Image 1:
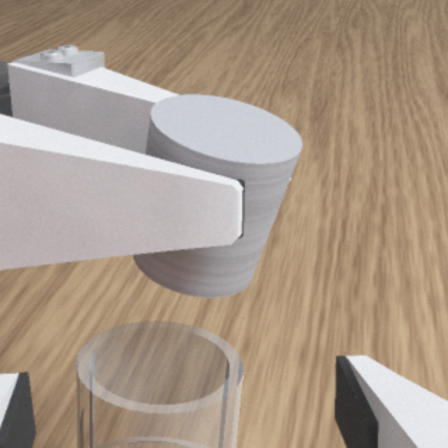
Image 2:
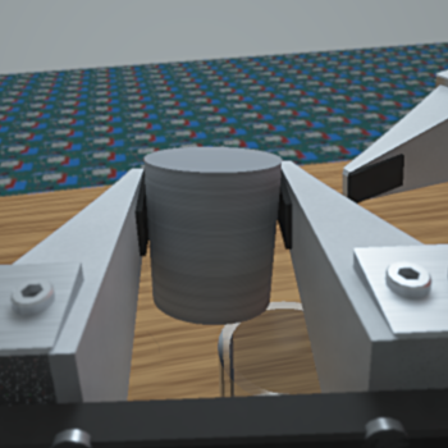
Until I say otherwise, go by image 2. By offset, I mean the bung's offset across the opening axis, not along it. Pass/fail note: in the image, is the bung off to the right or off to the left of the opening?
Off to the left
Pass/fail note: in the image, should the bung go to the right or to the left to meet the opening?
To the right
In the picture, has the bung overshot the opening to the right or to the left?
It has overshot to the left.
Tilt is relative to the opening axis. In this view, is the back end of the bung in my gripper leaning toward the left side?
No
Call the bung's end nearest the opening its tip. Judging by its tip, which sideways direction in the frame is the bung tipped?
Left
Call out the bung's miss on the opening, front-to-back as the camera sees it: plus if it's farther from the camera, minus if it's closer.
-2.5 mm
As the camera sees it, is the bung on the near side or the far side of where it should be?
the near side
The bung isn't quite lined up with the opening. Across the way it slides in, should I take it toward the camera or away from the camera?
away
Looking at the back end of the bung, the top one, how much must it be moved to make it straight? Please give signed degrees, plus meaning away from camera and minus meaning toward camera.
-11°
